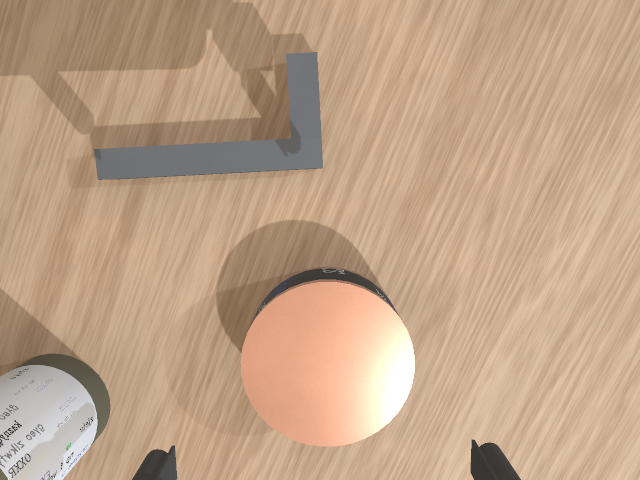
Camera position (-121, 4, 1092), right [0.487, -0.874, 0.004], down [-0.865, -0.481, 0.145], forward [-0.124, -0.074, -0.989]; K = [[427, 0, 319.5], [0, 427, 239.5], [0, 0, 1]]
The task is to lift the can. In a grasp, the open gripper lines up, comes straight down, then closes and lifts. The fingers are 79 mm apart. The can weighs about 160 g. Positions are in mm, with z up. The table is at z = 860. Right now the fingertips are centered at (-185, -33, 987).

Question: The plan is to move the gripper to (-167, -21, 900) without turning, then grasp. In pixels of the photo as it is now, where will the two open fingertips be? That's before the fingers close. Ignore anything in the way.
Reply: (232, 293) and (402, 290)

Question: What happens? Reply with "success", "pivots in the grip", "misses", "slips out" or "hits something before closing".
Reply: misses

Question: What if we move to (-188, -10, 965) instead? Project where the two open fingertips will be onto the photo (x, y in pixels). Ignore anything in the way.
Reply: (130, 388) and (380, 383)

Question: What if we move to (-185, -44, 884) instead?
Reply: (260, 337) and (416, 334)

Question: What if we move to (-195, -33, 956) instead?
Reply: (193, 424) and (424, 420)
